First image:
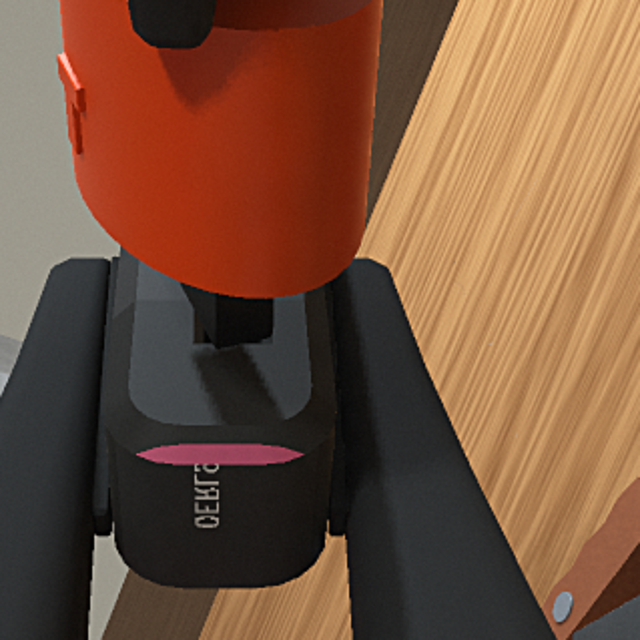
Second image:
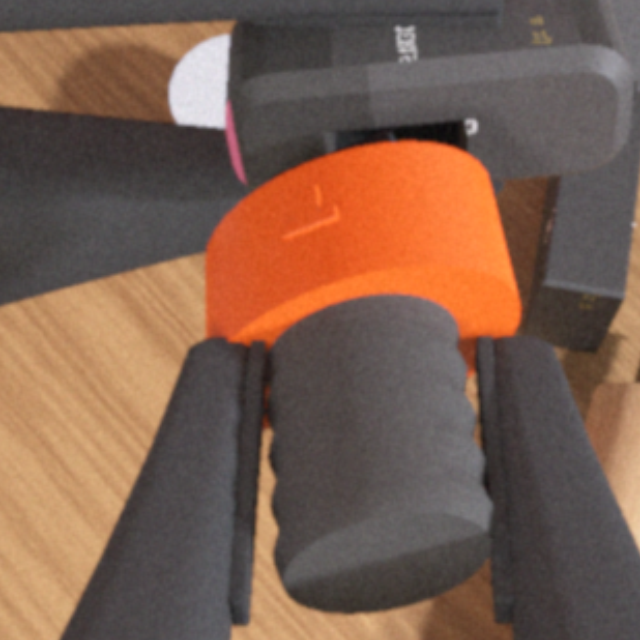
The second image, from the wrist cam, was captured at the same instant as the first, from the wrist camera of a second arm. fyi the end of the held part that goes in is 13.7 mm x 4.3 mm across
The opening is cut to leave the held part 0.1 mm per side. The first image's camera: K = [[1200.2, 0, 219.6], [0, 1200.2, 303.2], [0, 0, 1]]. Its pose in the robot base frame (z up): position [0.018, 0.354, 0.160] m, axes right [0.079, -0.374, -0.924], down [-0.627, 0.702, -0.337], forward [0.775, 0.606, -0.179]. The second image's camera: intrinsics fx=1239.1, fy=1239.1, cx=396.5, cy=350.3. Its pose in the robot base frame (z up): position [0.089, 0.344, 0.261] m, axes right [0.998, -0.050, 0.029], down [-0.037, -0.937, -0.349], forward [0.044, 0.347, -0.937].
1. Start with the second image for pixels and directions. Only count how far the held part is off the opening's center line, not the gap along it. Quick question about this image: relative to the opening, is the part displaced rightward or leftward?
It's displaced leftward.

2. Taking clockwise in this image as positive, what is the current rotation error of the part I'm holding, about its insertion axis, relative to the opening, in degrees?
-18.9°

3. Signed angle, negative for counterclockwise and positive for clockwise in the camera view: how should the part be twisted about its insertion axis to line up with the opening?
18.9°

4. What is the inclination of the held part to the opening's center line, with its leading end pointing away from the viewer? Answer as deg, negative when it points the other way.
0.3

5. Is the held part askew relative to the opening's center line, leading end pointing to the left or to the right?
Left

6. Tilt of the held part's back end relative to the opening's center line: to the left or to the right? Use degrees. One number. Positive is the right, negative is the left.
2.9

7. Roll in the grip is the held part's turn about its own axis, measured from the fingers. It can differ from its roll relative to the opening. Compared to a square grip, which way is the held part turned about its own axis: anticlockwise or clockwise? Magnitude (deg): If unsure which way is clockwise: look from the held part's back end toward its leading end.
23.7 degrees anticlockwise

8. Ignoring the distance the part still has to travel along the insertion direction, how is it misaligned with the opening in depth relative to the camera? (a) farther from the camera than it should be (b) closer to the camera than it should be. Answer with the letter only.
b

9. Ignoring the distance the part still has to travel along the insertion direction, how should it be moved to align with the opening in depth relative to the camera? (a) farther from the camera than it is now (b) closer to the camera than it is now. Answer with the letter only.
a

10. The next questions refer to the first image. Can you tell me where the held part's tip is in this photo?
[214, 293]

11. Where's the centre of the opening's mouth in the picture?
[232, 282]

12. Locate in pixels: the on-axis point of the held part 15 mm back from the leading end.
[212, 115]

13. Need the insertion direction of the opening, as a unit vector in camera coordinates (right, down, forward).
[0.00, 0.78, 0.63]

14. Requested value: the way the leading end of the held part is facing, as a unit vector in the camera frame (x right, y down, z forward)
[0.00, 0.81, 0.59]

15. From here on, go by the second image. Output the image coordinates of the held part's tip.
[338, 165]

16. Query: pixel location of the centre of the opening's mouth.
[397, 147]

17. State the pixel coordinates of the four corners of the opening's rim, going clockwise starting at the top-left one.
[332, 137], [460, 125], [461, 158], [336, 169]

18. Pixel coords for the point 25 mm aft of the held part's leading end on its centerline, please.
[358, 333]

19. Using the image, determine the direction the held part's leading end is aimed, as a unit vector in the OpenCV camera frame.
[-0.11, -0.73, 0.67]

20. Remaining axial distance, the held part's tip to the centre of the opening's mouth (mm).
3.9 mm

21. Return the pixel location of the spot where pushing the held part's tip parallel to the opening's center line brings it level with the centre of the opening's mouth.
[337, 142]

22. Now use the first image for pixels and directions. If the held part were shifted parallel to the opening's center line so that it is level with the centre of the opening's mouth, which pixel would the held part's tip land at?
[214, 333]
